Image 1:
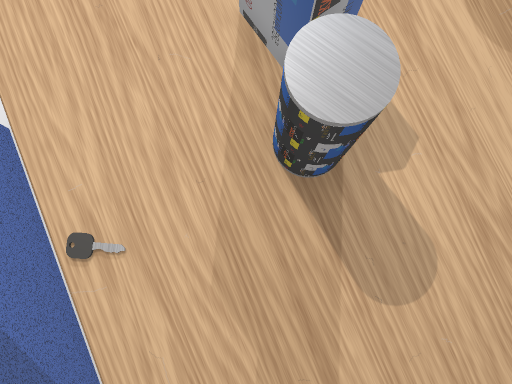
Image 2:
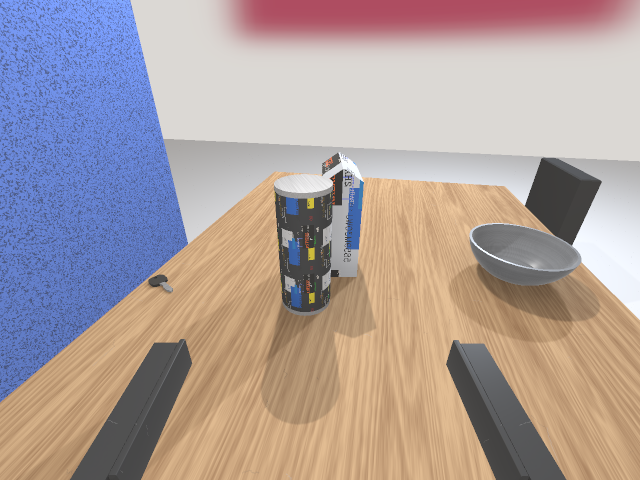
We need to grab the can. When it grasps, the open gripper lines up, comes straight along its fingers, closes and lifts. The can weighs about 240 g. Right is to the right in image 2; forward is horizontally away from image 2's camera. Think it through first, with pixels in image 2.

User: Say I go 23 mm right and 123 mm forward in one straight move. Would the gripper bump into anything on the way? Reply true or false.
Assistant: Path of the gripper's tip: [319, 351] to [351, 212]
Height above the table: 133 mm to 133 mm
Nothing is in the way.
Answer: false
